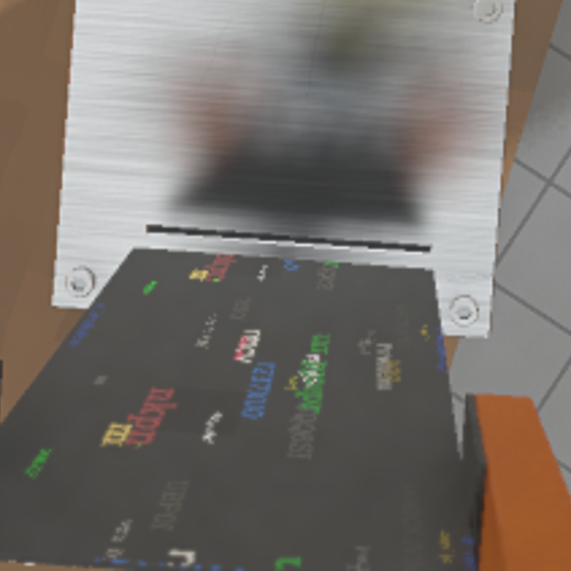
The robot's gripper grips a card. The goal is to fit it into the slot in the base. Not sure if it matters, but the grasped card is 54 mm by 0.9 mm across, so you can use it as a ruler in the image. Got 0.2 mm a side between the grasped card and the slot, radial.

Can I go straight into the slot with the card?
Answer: Yes. It's lined up and straight, so push it straight in.
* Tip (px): (283, 260)
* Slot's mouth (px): (289, 239)
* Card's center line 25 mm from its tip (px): (267, 315)
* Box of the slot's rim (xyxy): [153, 226, 425, 253]
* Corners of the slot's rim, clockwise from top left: (154, 226), (425, 246), (425, 253), (153, 233)
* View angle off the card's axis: 20°
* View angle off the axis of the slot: 18°
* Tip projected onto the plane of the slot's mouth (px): (289, 239)
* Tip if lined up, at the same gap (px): (283, 260)
